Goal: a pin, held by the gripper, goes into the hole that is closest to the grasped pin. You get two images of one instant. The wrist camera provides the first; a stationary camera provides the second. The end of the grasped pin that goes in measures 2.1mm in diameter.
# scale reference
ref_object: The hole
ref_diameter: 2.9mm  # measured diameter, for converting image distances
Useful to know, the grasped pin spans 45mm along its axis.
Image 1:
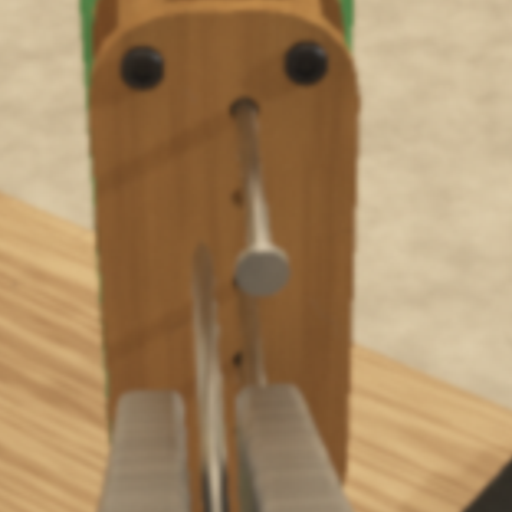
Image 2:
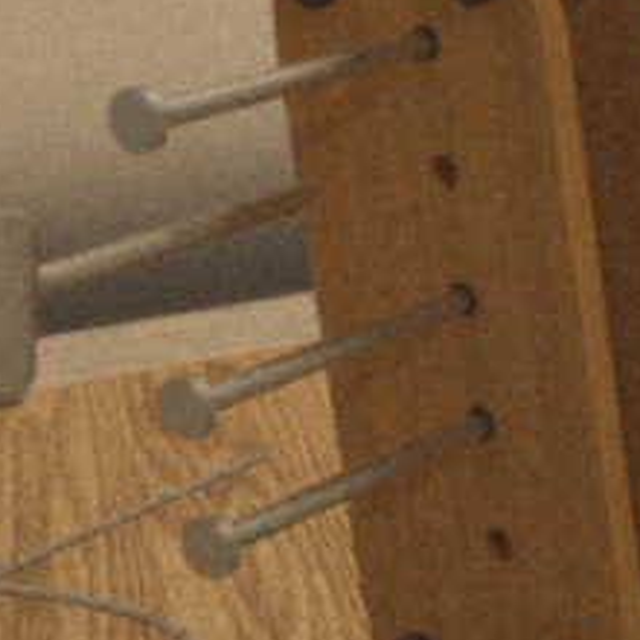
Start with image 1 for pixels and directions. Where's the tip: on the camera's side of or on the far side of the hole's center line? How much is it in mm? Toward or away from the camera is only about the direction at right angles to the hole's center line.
camera's side, 0.6 mm
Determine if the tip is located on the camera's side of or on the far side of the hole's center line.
camera's side
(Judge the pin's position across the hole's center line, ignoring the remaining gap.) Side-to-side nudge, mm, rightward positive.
4.7 mm
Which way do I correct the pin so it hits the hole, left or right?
right
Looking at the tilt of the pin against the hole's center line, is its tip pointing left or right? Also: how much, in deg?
0 degrees
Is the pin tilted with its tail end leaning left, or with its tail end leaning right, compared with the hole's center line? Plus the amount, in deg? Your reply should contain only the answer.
0 degrees
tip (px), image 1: [200, 241]
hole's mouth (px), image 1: [245, 198]
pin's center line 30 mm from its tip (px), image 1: [211, 433]
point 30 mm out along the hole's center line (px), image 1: [263, 374]
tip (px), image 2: [319, 191]
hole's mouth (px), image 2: [443, 172]
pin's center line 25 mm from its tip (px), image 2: [61, 274]
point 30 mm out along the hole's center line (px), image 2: [151, 269]
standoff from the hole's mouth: 8.5 mm
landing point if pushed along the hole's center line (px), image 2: [395, 167]
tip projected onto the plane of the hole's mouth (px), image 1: [198, 197]
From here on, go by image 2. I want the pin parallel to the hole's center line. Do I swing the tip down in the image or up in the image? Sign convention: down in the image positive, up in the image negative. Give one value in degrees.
0
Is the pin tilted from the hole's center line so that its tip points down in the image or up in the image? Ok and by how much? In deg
0 degrees
